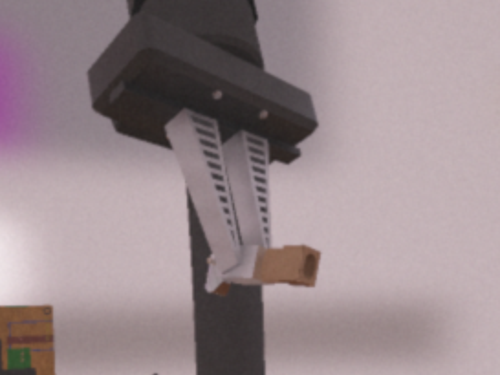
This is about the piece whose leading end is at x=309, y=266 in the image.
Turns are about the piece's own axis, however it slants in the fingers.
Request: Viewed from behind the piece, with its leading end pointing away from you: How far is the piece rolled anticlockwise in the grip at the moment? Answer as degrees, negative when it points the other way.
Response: 8

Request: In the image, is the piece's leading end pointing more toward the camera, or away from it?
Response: Toward

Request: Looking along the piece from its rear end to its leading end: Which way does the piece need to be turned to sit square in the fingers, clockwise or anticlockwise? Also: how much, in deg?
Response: 8° clockwise

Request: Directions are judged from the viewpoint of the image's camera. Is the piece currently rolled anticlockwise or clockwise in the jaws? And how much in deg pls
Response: 8° clockwise
